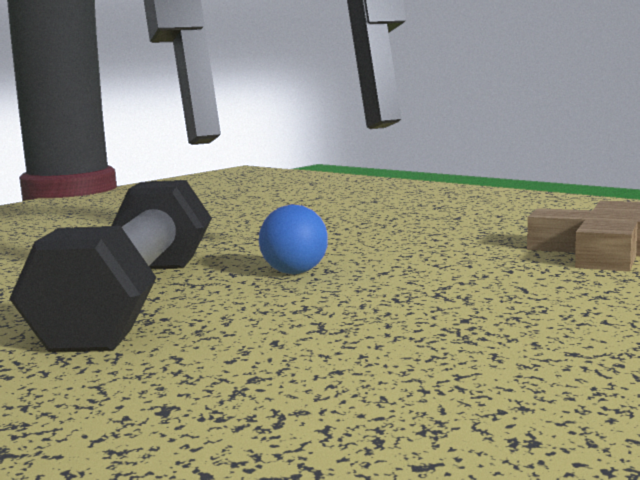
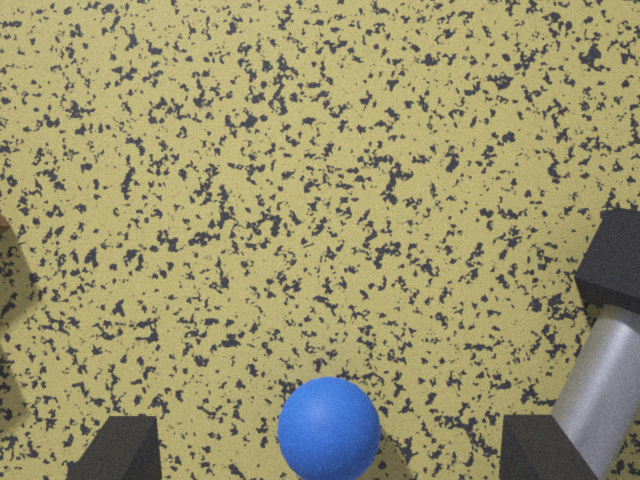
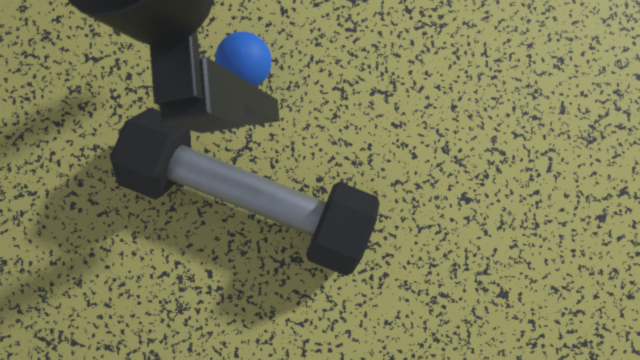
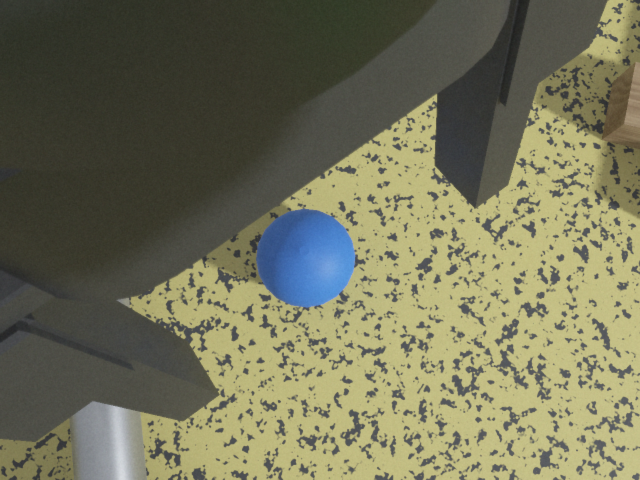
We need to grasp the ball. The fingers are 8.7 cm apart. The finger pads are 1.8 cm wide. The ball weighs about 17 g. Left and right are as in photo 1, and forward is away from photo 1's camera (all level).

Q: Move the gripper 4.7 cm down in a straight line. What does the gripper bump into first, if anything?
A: Nothing
